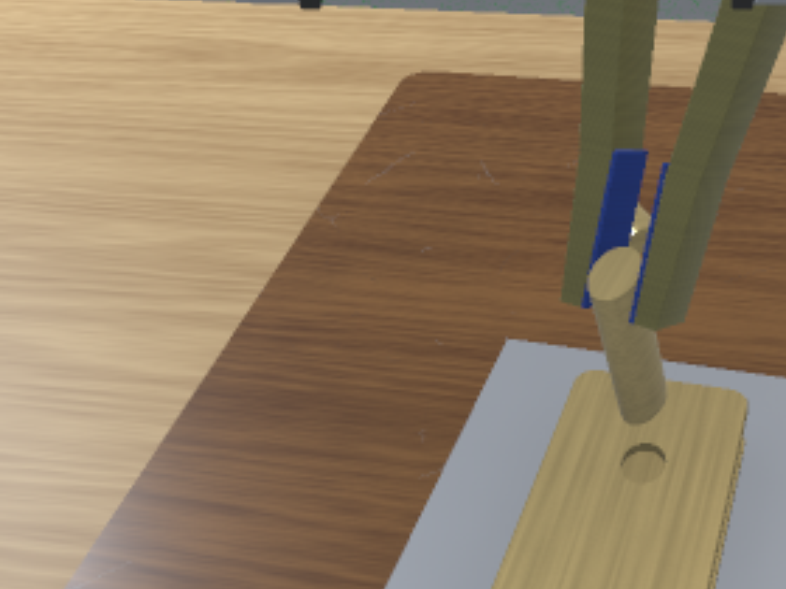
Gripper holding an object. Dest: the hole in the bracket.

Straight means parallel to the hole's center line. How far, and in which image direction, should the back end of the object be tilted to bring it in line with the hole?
8° to the right

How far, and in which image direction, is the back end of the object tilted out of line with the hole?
8° to the left

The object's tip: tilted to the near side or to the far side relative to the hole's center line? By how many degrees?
far side, 19°

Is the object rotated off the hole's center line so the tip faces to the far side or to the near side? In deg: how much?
far side, 19°

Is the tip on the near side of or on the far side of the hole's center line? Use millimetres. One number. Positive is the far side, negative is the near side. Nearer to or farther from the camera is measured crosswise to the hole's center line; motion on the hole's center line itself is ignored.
4.4

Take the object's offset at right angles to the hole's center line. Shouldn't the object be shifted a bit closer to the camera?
Yes

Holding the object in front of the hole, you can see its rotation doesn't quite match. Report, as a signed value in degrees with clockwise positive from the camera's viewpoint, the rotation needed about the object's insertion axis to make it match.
-17 degrees
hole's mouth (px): (643, 463)
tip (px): (643, 399)
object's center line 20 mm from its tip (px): (629, 340)
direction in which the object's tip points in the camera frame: [0.19, 0.58, 0.79]
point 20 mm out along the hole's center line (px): (647, 382)
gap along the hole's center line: 12.4 mm
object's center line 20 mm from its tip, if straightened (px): (647, 314)
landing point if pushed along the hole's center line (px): (641, 448)
